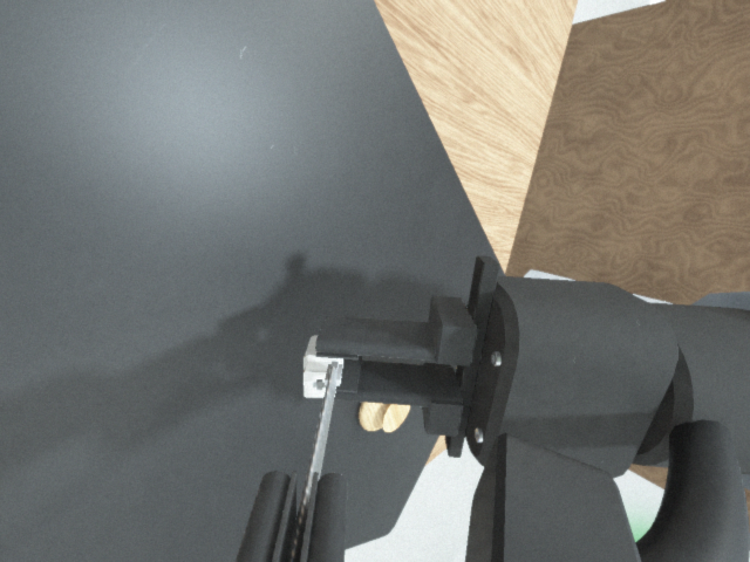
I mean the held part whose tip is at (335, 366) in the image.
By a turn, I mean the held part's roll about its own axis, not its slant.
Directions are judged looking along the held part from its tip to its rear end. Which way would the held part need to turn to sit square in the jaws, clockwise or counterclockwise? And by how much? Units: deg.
Counterclockwise, 5 degrees
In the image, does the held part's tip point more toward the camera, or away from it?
Away
